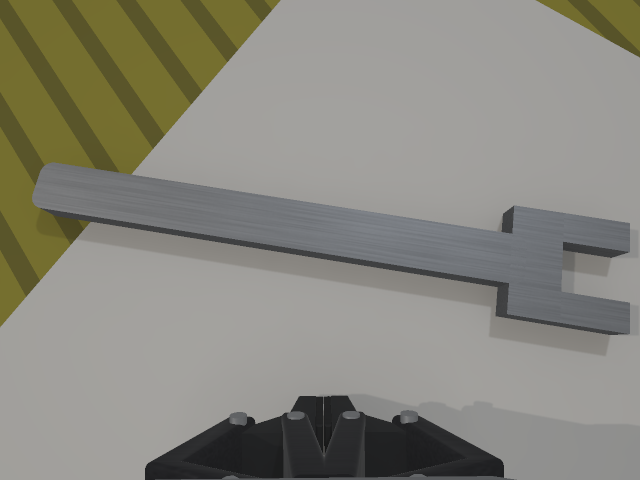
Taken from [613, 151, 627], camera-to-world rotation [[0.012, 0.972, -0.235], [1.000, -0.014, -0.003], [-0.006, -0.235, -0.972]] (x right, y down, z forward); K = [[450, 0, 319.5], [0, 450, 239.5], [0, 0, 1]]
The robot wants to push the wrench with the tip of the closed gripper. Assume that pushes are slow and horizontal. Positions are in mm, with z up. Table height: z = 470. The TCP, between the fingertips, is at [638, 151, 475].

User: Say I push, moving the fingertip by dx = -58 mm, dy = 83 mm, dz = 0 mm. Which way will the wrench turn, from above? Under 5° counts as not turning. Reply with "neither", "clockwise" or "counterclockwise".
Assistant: counterclockwise

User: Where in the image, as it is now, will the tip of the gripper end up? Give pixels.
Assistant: [561, 247]

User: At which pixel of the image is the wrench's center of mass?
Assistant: [351, 236]

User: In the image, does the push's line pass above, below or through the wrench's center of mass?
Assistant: Below it
